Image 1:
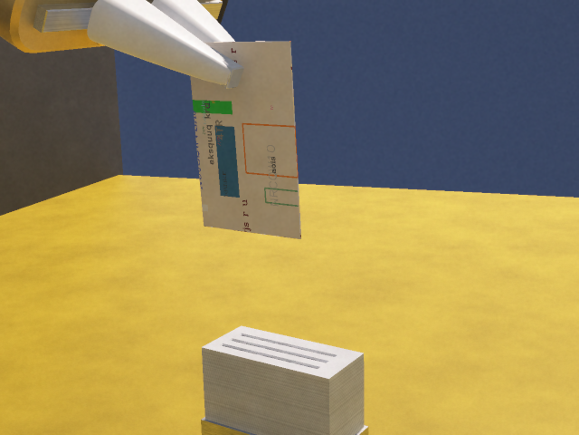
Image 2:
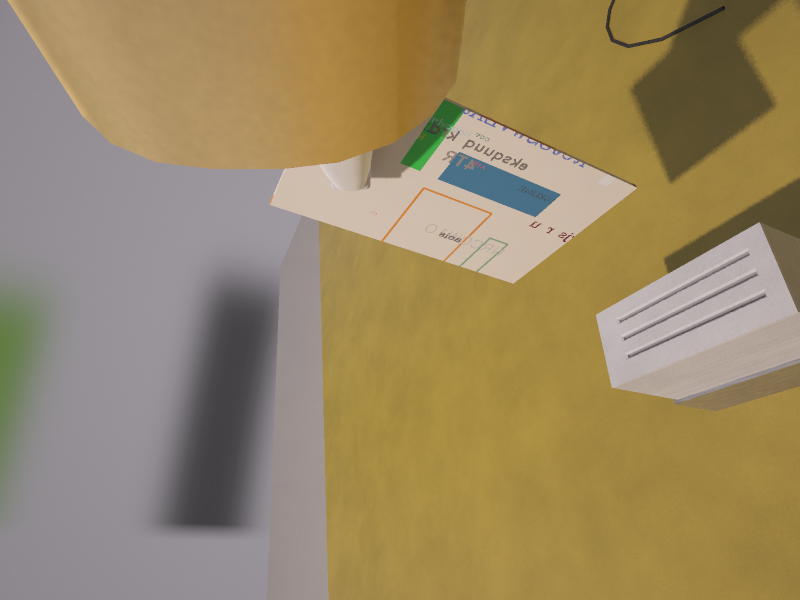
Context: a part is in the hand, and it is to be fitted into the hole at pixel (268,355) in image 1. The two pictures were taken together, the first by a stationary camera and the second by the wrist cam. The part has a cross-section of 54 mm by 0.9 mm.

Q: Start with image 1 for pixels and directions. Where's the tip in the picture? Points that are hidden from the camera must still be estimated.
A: x=250, y=232
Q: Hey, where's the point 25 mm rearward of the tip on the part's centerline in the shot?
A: x=247, y=179
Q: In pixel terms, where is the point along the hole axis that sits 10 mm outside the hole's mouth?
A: x=267, y=335
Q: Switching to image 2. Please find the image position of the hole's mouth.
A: x=675, y=290
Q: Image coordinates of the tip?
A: x=567, y=240
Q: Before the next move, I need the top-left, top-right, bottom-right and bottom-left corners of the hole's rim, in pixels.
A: x=619, y=318, x=744, y=251, x=745, y=255, x=620, y=321
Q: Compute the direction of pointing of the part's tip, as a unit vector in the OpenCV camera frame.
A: [0.89, 0.25, 0.38]
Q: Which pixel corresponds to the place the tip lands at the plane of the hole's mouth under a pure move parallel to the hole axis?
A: x=695, y=282
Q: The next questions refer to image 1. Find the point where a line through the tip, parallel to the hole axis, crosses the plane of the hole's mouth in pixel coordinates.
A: x=255, y=351
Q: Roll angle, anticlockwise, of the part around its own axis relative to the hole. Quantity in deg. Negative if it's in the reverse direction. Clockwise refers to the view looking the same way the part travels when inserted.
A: 1
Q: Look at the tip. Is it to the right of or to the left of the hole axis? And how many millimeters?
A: 6 mm left
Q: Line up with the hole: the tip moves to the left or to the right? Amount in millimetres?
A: 6 mm right
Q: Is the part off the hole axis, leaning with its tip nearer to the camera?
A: No
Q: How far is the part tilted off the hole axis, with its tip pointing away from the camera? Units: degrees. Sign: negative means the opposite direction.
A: 2
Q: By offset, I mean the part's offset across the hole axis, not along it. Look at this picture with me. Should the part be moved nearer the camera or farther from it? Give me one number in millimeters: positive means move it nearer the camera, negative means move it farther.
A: +5 mm
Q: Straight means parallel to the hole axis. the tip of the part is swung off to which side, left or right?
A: right
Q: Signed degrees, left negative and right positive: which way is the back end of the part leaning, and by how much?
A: -2°
